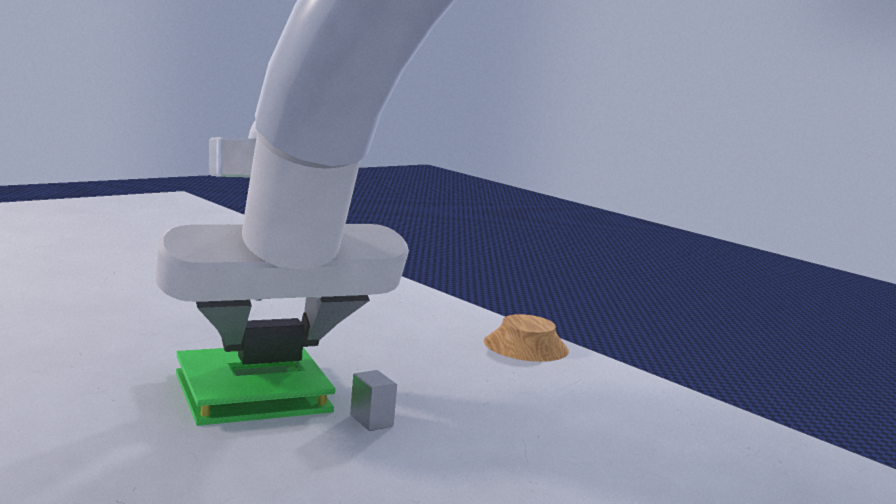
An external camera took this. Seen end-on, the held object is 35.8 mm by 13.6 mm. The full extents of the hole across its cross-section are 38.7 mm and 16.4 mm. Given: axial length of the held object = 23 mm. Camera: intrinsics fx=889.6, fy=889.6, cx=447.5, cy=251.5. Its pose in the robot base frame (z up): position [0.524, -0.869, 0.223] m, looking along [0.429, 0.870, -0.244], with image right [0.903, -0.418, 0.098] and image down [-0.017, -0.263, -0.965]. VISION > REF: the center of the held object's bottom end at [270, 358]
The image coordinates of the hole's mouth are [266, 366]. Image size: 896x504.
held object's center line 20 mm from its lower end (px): [271, 327]
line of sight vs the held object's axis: 68°
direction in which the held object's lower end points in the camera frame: [-0.10, 0.96, 0.24]
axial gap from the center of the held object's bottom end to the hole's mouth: 3 mm
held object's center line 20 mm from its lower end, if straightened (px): [271, 327]
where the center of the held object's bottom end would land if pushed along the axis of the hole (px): [269, 363]

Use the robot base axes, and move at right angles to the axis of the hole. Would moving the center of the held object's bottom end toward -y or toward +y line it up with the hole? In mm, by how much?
-y, 4 mm

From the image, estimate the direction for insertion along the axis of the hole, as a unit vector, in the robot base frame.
[0.00, 0.00, -1.00]

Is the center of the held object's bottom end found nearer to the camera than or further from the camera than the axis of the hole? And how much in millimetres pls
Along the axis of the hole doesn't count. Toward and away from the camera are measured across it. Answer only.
further, 5 mm

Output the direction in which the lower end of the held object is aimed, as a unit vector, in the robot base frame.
[0.00, 0.00, -1.00]

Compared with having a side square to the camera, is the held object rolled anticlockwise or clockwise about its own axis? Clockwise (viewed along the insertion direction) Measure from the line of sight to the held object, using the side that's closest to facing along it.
anticlockwise

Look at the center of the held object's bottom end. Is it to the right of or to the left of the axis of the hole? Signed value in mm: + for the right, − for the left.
2

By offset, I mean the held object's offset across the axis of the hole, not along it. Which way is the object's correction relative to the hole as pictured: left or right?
Left

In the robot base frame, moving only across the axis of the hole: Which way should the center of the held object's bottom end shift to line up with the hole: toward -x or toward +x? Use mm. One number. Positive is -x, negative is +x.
3

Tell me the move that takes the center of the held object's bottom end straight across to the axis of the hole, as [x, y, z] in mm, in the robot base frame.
[-3.2, -4.4, 0.0]
